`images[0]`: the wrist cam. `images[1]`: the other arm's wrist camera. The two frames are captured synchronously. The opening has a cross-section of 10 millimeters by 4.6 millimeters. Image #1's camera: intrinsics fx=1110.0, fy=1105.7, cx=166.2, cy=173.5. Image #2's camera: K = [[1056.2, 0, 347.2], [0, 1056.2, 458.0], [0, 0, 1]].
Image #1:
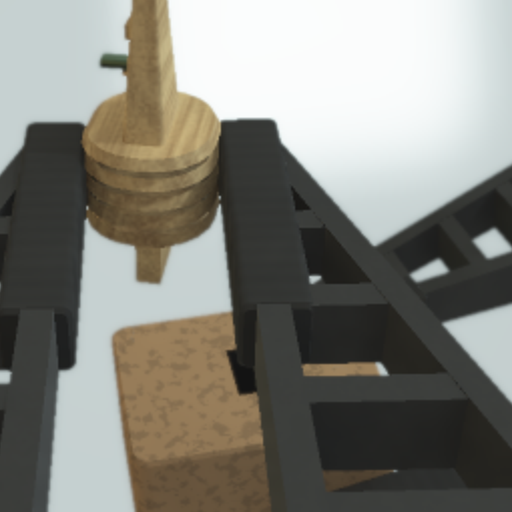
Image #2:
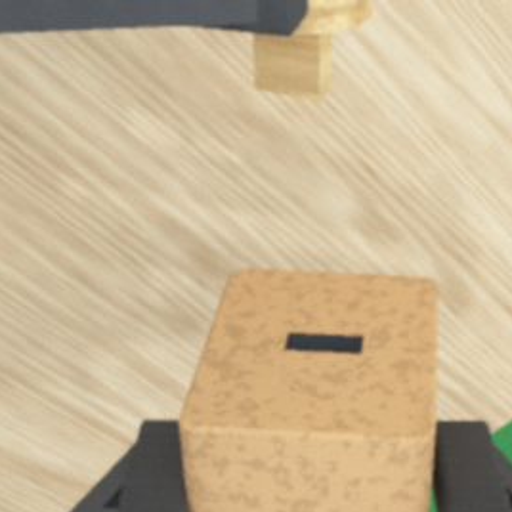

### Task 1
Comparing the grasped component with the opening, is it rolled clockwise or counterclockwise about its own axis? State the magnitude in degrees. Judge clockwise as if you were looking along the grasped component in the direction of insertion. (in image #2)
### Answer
Clockwise, 19°
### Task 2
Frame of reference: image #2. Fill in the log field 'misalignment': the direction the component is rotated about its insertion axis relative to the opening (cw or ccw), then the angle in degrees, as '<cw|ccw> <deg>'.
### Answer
cw 19
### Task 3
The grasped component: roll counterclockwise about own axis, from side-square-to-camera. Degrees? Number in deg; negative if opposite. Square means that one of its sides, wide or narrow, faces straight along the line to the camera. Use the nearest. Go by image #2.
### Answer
-26
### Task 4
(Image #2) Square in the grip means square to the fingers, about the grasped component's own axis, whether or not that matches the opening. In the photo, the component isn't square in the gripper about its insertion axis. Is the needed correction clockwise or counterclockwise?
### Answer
Counterclockwise
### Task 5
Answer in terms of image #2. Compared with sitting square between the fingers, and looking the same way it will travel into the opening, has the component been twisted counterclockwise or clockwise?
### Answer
clockwise
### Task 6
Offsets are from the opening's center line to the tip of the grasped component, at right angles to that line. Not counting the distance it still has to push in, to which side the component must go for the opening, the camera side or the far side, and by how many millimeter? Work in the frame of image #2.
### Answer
To the camera side, 13.8 mm.
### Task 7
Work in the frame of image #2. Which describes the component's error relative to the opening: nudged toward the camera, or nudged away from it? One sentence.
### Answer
It's nudged away from the camera.
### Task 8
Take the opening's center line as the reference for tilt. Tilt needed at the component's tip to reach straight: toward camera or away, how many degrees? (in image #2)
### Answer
Toward, 3°
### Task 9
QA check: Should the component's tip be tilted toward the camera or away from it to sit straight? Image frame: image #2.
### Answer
The tip should be tilted 3° toward the camera.
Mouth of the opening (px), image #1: [246, 370]
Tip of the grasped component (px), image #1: [154, 264]
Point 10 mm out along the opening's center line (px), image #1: [245, 322]
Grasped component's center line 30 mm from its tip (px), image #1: [150, 68]
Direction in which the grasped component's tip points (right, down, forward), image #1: [0.01, 0.84, 0.55]
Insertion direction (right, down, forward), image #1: [0.06, 0.82, 0.57]
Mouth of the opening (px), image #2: [324, 343]
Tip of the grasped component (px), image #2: [292, 91]
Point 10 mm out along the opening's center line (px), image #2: [324, 273]
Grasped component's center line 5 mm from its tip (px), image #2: [292, 50]
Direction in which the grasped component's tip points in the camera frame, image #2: [-0.03, 0.76, 0.65]
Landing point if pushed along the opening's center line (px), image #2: [296, 291]
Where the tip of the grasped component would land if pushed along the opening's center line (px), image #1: [167, 407]
